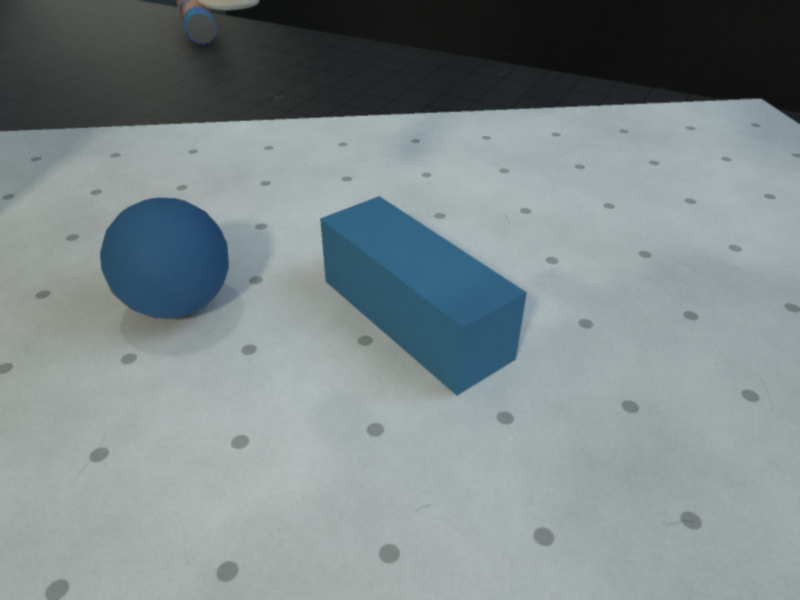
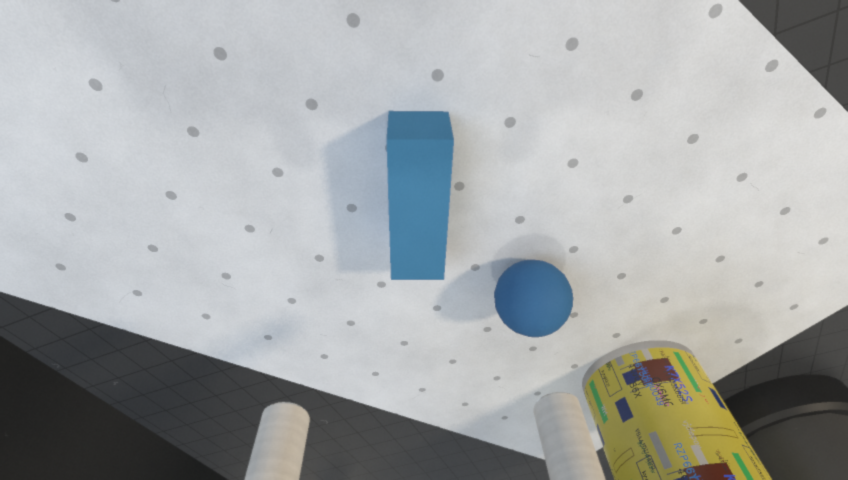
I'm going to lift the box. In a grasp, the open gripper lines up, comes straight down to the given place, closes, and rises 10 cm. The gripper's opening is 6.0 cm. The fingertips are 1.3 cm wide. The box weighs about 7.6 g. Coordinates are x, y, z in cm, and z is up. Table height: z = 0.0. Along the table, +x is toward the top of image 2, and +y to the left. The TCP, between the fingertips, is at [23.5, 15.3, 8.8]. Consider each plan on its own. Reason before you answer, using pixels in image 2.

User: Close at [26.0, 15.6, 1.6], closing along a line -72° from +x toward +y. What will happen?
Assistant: Open fingertips: [332, 209] and [489, 163]
Their height above the table: 1.6 cm
Way in: clear.
The fingers overlap it by 0.7 cm from their tips.
Width at the pads: 2.2 cm
Once gripped, the pads press on it about 15° from head-on.
Weight: about 7.6 g
Center of mass: [418, 200], 1.0 cm horizontally from the middle of where it's gripped
The pads can hold that.
Answer: It's held firmly, and lifts cleanly.

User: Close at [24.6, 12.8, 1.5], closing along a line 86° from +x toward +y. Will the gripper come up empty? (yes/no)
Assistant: Open fingertips: [404, 214] and [558, 220]
Their height above the table: 1.5 cm
Way in: a finger hits the box at [401, 221].
Answer: yes

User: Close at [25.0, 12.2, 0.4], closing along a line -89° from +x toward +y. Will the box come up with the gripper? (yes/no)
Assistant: Open fingertips: [418, 193] and [569, 188]
Their height above the table: 0.4 cm
Way in: a finger hits the box at [416, 215].
Answer: no

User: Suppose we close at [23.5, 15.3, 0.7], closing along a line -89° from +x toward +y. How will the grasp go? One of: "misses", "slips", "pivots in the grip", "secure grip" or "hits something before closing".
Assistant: Open fingertips: [343, 230] and [488, 225]
Their height above the table: 0.7 cm
Way in: clear.
The fingers overlap it by 1.6 cm from their tips.
Width at the pads: 2.1 cm
Once gripped, the pads press on it head-on.
Weight: about 7.6 g
Center of mass: [418, 200], 1.6 cm horizontally from the middle of where it's gripped
The pads can hold that.
Answer: secure grip
